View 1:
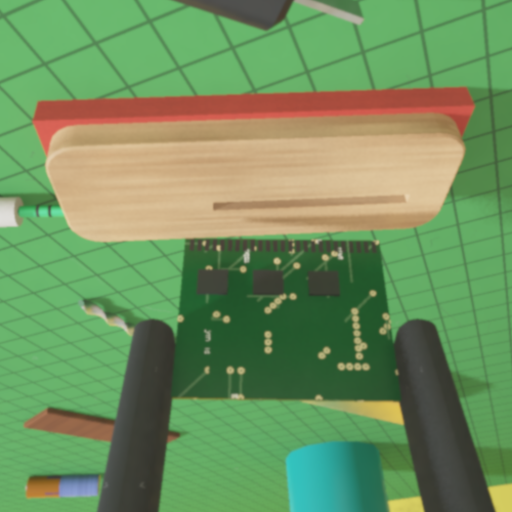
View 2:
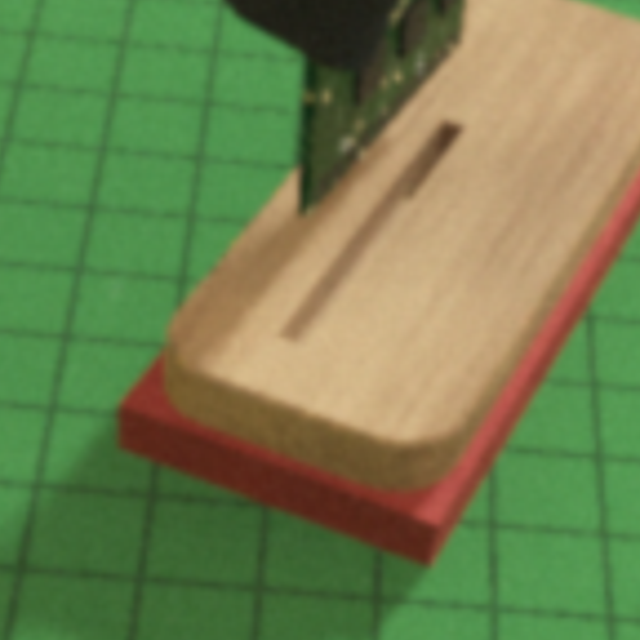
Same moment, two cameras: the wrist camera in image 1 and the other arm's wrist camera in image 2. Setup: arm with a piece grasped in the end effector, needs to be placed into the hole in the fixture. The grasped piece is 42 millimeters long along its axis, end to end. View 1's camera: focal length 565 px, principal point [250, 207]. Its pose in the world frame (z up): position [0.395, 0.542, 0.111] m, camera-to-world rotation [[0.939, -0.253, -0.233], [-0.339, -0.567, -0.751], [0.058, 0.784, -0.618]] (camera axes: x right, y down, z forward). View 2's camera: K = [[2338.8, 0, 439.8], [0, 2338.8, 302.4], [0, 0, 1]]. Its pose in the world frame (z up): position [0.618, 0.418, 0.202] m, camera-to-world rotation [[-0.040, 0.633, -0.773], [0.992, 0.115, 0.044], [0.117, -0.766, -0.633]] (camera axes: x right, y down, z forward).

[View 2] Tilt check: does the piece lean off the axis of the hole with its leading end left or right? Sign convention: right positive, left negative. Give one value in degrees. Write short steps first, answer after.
Leading end at [384, 124]
10 mm back along its center line: [390, 57]
If it were straight, that would be at [392, 61]
The difference has a component of 2.9 px left
At about 7.75 px/mm, that's 2.9 / 7.75 = 0.4 mm
Its rear end leans asin(0.4 / 10) = 2° that way, so its leading end points right
Answer: 2
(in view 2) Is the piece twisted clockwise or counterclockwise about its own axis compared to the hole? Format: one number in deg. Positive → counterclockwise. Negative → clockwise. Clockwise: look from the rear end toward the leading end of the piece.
0
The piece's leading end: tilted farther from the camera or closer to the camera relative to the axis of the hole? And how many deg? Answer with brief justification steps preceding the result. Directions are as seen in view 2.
Leading end at [384, 124]
10 mm back along its center line: [390, 57]
If it were straight, that would be at [392, 61]
The difference has a component of 3.7 px farther from the camera
At about 4.3 px/mm, that's 3.7 / 4.3 = 0.9 mm
Its rear end leans asin(0.9 / 10) = 5° that way, so its leading end points closer to the camera
Answer: closer, 5 degrees
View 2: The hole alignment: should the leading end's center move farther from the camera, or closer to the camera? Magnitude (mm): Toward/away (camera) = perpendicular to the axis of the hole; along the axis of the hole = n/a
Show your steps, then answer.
View 2: leading end at [384, 124], hole at [377, 225]
View 1: leading end at [282, 240], hole at [311, 202]
Let g be the gap along the axis, d the offset away from view 2's camera, and s the offset to the right in view 2
s ≈ -0.7 mm
In view 2 it looks 13.3 mm out along the axis: 0.79 g + 0.61 d = 13.3
In view 1 it looks -9.3 mm across the axis (right is positive): -0.99 d - 0.15 s = -9.3
Solving: g = 9.5 mm, d = 9.5 mm
Answer: closer, 9.5 mm
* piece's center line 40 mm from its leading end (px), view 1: [285, 390]
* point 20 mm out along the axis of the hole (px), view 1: [321, 264]
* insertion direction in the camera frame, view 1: [-0.06, -0.78, 0.62]
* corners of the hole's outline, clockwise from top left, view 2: [442, 119], [466, 127], [303, 345], [276, 336]
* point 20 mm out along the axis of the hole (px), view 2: [393, 99]
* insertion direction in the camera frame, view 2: [-0.12, 0.77, 0.63]
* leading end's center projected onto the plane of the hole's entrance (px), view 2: [377, 181]
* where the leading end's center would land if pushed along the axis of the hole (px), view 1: [278, 212]
